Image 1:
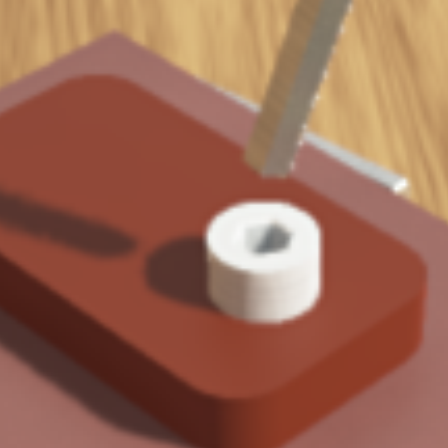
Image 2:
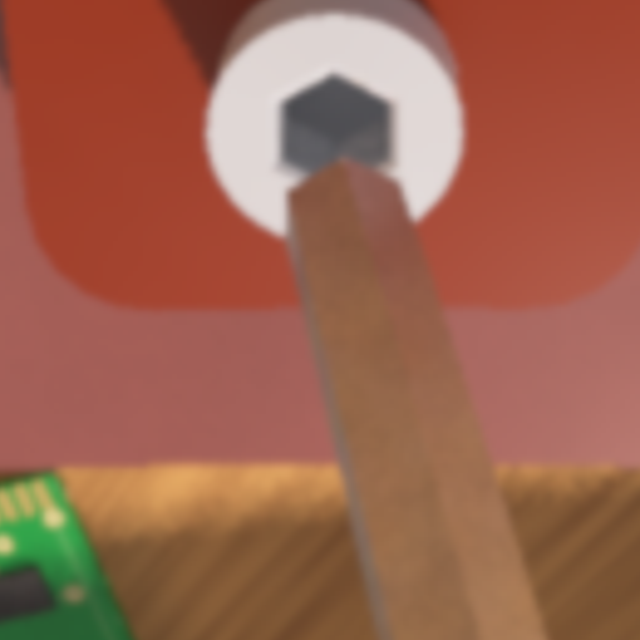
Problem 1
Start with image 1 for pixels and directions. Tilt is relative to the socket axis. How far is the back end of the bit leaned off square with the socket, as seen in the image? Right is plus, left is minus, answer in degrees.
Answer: 16°
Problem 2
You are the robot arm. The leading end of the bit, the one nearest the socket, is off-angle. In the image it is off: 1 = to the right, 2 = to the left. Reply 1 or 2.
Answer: 2
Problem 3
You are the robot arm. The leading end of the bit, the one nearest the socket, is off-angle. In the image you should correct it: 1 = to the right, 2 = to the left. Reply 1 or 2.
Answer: 1
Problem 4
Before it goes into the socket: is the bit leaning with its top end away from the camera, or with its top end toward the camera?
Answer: toward
